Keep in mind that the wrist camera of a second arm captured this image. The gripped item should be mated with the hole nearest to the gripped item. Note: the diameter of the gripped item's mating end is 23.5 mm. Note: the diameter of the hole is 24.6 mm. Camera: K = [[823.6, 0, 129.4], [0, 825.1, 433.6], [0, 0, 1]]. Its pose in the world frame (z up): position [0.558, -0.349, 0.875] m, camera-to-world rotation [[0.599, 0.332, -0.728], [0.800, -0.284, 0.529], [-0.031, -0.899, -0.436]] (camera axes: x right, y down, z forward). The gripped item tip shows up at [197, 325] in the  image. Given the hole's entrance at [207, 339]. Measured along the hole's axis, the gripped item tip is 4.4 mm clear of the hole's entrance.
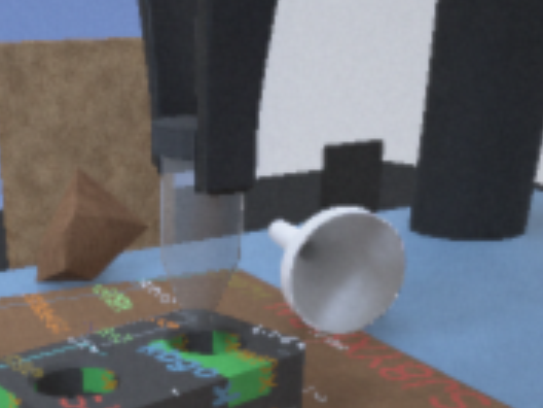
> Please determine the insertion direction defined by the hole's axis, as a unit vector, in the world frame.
[0.00, 0.00, -1.00]
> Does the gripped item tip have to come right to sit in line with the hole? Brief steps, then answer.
Tip at [197, 325], hole at [207, 339]
Gap along the axis ≈ 4.4 mm
Pushed straight in, it lands at [197, 339]
Its miss has a component of 10.2 px left
Scale that way ≈ 3.24 px/mm
Offset = 10.2 / 3.24 = 3.1 mm
So: yes
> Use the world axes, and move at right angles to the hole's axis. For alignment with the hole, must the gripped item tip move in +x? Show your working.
Move right ≈ 3.1 mm, along [0.66, 0.75, 0.00]
Move away from the camera ≈ 0.0 mm, along [-0.75, 0.66, 0.00]
x: 3.1 × 0.66 + 0.0 × -0.75 = 2.0 mm
So: yes
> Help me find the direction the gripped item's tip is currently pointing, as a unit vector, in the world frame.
[-0.04, 0.00, -1.00]
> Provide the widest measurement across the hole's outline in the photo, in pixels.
79 px
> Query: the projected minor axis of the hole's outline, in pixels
26 px
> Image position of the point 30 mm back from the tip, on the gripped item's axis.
[201, 227]
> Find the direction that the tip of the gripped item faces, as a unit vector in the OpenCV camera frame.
[0.00, 0.89, 0.46]
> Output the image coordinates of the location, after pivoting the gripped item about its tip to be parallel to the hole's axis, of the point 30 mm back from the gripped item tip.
[198, 226]
